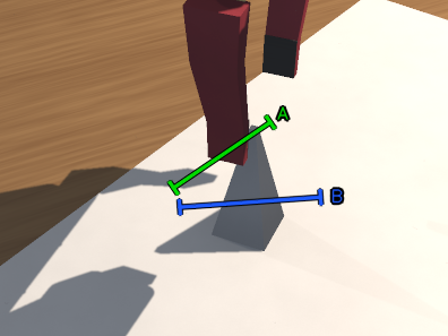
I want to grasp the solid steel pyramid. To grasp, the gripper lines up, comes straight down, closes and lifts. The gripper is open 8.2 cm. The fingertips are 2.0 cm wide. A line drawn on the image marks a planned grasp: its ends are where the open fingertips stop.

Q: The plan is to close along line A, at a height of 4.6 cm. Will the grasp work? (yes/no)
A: no
